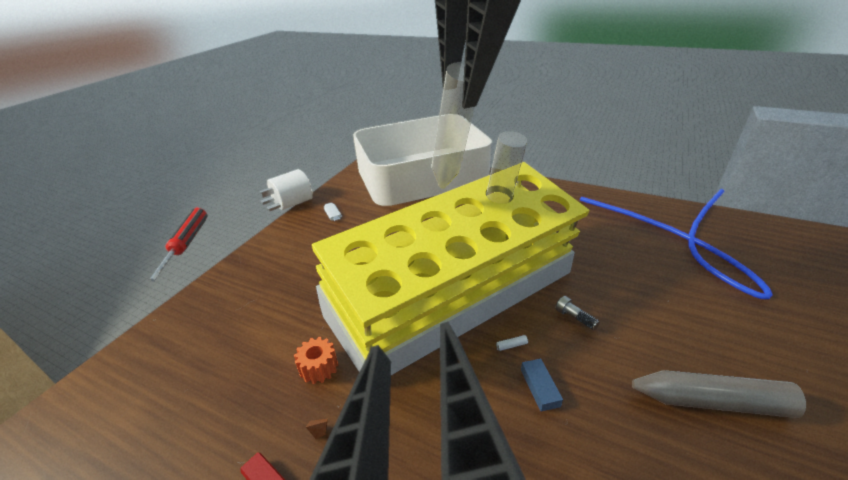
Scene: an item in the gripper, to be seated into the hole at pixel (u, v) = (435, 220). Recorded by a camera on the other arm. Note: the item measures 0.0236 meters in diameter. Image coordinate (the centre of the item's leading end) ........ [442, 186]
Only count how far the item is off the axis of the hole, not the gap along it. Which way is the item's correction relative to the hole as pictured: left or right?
Left
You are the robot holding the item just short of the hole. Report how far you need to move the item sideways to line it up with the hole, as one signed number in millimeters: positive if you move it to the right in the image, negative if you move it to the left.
-2 mm
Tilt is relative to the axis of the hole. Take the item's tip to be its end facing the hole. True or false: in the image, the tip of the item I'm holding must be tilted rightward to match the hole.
True
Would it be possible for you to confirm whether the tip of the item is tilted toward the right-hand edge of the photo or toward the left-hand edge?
It is tilted toward the left-hand edge.
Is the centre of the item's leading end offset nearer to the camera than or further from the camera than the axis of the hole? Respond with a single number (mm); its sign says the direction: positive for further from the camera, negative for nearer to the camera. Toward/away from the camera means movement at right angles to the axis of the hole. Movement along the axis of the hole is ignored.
26
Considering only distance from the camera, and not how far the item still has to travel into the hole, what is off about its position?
It is too far from the camera
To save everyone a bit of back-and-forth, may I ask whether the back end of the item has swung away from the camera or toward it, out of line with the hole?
Toward
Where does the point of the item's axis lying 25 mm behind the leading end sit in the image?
[446, 163]
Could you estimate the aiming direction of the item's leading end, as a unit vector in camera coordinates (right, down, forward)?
[-0.10, 0.60, 0.79]
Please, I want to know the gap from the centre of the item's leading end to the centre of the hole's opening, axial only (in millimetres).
17 mm
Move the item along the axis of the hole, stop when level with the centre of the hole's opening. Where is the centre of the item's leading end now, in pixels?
[440, 201]
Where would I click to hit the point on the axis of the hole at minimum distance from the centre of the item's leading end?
[437, 205]
